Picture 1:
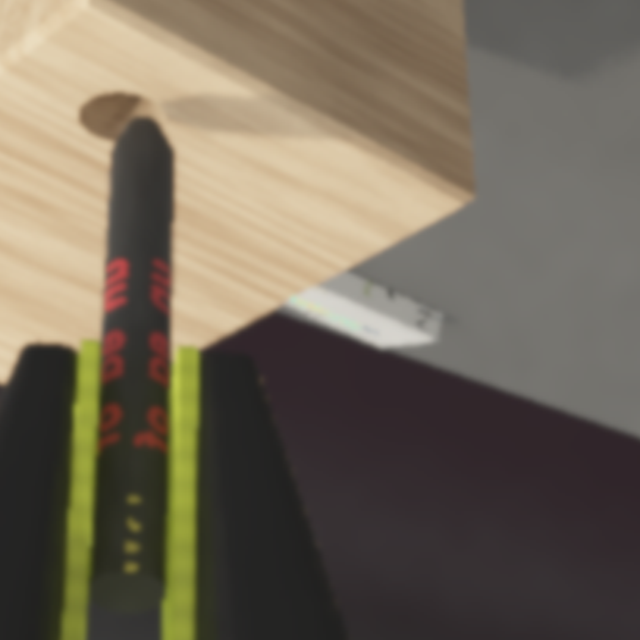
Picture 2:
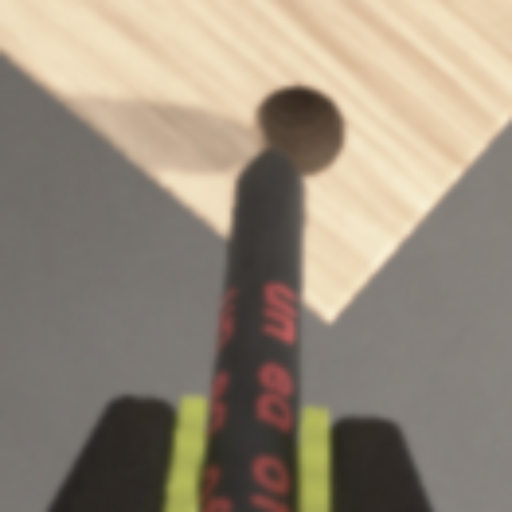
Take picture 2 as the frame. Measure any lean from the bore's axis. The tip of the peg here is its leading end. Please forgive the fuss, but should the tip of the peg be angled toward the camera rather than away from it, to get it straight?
No

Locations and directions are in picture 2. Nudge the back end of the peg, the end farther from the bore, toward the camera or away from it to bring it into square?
Toward the camera

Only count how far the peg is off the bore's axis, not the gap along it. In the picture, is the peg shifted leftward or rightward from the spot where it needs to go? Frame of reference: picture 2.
It's shifted leftward.

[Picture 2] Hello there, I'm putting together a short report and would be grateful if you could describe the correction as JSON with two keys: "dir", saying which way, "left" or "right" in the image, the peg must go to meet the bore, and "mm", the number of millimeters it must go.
{"dir": "right", "mm": 1.7}

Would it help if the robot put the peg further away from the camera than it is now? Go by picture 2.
No

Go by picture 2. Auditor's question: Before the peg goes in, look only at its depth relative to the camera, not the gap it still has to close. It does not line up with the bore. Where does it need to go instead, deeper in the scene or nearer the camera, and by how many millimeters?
Nearer the camera, 1.7 mm

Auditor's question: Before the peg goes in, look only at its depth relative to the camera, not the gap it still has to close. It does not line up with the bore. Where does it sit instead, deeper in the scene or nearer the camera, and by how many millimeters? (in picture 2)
Deeper in the scene, 1.7 mm
